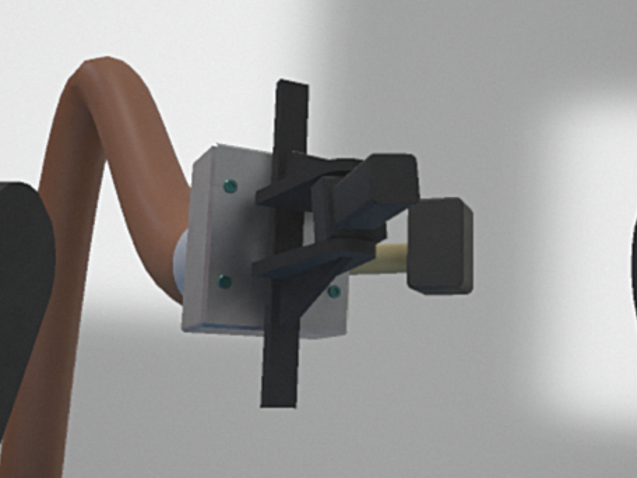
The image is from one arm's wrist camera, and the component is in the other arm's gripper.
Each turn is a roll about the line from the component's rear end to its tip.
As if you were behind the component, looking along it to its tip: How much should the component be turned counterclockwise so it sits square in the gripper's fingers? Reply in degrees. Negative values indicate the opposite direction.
+6

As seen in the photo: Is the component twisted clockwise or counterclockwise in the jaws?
counterclockwise

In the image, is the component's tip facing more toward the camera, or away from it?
toward

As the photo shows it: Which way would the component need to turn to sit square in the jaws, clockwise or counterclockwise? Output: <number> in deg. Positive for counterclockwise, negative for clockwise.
-6
